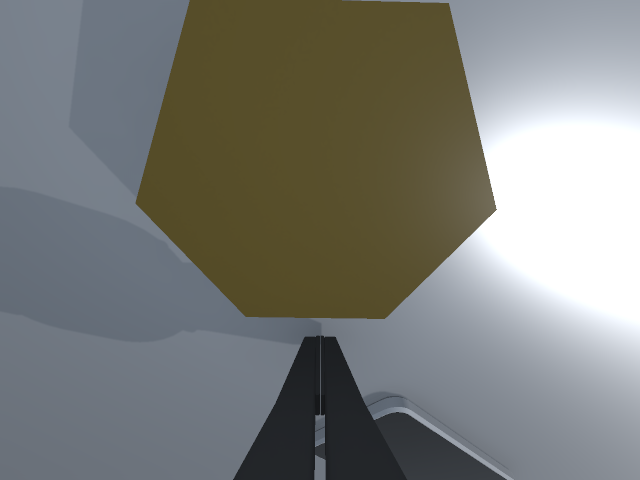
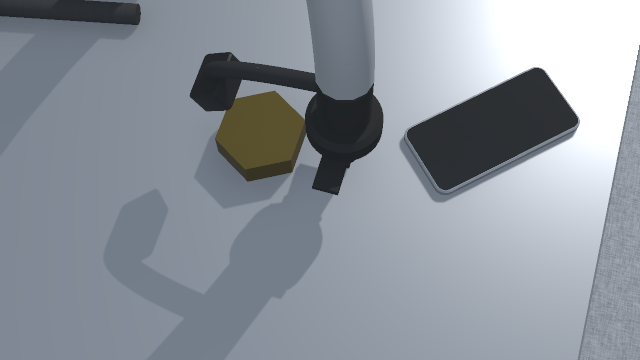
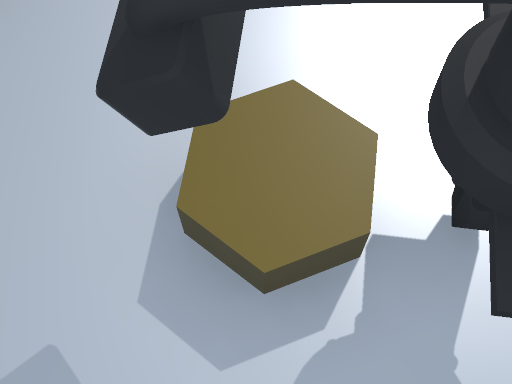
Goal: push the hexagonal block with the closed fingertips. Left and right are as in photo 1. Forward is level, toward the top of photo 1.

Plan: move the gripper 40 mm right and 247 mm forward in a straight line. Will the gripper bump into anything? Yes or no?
Yes
